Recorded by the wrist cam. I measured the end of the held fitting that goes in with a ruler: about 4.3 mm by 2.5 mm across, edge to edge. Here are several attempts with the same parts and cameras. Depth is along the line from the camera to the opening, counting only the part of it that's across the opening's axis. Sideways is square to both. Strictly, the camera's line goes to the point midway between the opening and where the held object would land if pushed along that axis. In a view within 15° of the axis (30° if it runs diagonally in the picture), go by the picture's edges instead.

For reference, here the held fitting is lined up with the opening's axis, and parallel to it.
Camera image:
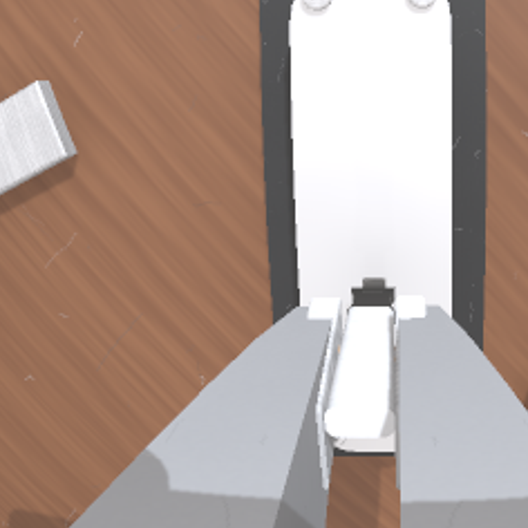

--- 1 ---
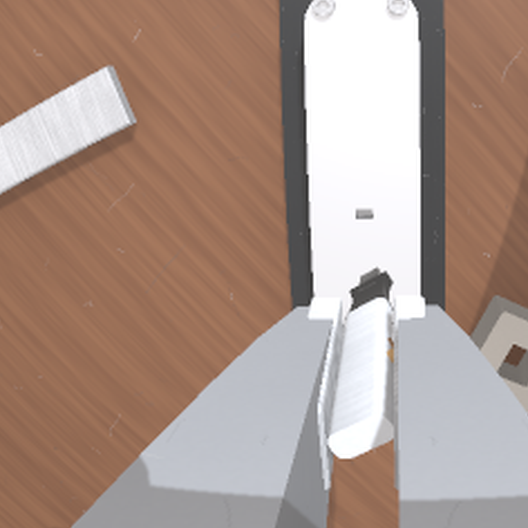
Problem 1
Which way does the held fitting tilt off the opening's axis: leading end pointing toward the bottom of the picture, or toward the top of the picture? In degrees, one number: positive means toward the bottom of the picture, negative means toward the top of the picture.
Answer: -2.8
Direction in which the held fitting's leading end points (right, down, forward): [-0.01, -0.23, 0.97]

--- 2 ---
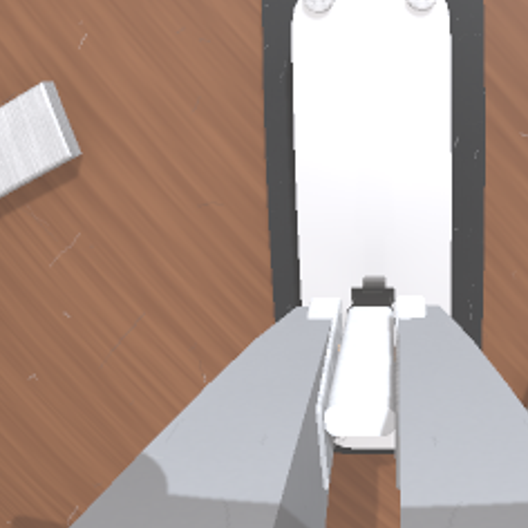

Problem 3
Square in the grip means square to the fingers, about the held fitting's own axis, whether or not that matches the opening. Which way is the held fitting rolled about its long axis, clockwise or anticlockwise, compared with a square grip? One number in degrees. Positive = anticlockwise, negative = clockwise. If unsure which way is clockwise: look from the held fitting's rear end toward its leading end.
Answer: 0.0

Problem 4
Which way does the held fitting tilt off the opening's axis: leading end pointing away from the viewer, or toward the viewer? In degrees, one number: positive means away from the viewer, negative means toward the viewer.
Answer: 0.0
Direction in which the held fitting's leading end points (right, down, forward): [0.00, -0.15, 0.99]

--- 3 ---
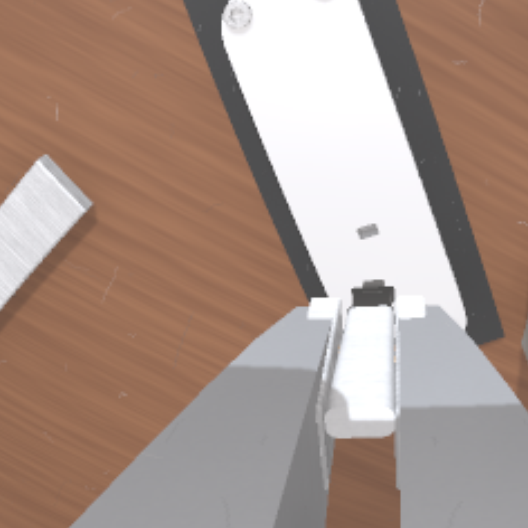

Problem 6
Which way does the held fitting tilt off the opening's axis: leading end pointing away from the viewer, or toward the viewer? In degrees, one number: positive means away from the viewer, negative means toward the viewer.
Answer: 9.8
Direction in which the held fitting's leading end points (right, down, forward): [0.00, -0.15, 0.99]

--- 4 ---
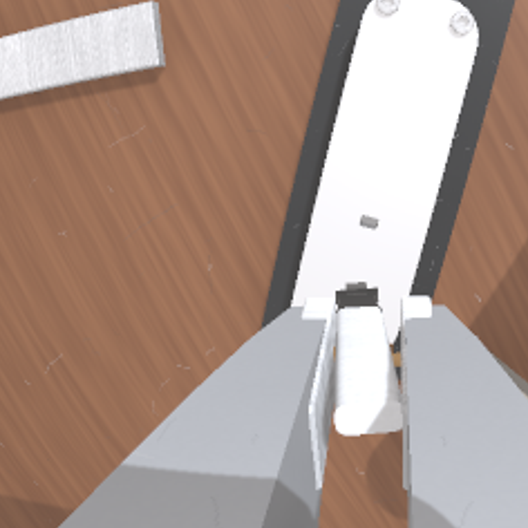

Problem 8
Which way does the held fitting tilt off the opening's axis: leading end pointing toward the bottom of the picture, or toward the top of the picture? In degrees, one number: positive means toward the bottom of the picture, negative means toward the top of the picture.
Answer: 0.8
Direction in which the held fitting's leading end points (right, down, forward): [-0.09, -0.13, 0.99]

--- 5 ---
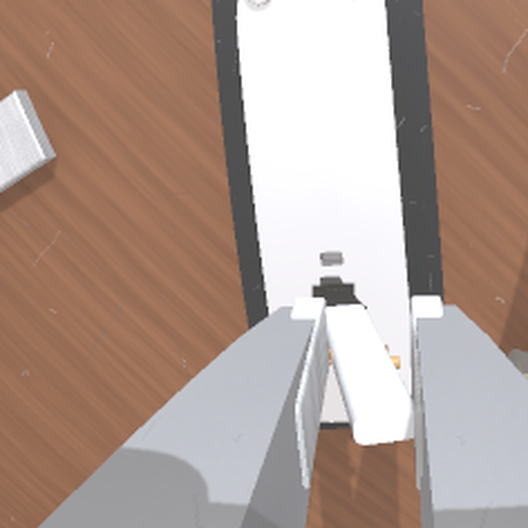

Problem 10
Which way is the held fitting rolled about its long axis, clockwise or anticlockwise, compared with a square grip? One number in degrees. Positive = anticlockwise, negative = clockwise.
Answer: -0.3
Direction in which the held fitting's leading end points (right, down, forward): [-0.23, -0.19, 0.96]

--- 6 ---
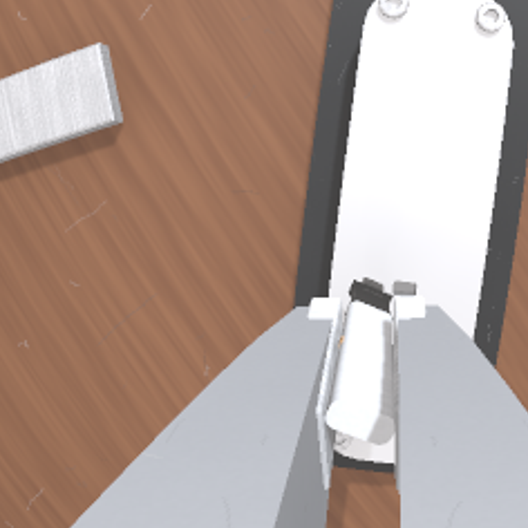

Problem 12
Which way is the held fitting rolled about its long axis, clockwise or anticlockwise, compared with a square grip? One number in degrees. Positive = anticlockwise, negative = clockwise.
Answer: -24.5

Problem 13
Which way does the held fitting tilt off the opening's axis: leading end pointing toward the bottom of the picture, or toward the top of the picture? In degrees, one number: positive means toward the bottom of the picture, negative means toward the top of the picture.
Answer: -6.9
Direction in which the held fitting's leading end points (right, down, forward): [-0.01, -0.16, 0.99]

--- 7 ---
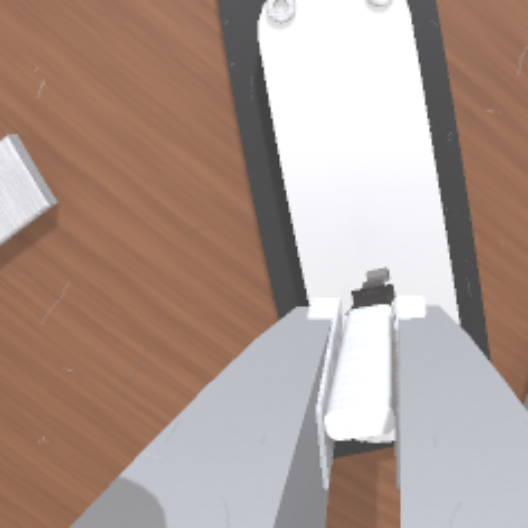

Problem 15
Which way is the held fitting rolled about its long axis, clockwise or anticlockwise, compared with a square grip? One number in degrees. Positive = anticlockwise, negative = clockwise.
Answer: 9.7
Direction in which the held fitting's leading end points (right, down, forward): [0.00, -0.15, 0.99]
